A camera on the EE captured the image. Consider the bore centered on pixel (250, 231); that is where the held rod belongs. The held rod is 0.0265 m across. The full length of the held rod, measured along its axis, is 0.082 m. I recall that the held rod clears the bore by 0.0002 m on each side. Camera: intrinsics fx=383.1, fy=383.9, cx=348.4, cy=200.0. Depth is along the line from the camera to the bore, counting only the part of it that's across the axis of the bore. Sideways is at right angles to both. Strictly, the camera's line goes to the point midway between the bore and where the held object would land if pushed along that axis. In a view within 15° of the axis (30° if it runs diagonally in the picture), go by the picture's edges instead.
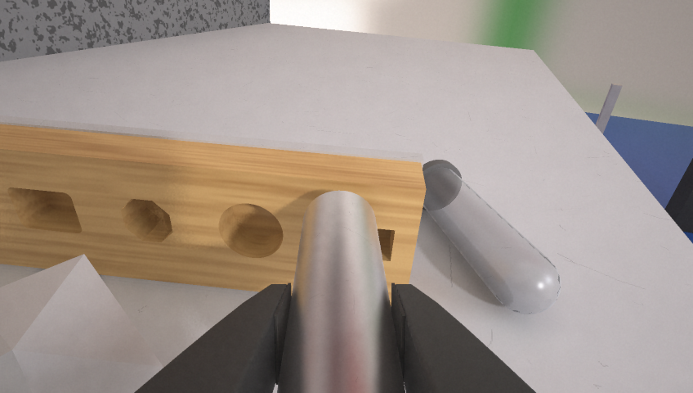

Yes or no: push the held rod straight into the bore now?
No. Tilt the held rod's back end 6 deg to the left and 4 deg away from the viewer, pivoting on its leading end. Move the held rod 30 mm to the left and 25 mm away from the viewer. Then guide it straight in.

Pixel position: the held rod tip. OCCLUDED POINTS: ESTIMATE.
[339, 220]

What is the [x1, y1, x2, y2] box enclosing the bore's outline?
[218, 203, 282, 258]

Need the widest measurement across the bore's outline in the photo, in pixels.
67 px

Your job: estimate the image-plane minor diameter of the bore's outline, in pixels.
52 px

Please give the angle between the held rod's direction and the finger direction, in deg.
20 deg

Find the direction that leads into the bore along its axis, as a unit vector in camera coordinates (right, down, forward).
[0.09, -0.49, 0.87]

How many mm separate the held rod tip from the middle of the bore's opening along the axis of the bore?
8 mm

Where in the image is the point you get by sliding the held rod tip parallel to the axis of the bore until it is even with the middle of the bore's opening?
[341, 209]

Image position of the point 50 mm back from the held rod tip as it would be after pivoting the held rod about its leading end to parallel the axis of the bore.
[318, 324]

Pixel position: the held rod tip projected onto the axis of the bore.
[244, 242]

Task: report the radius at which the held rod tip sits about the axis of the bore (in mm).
40 mm
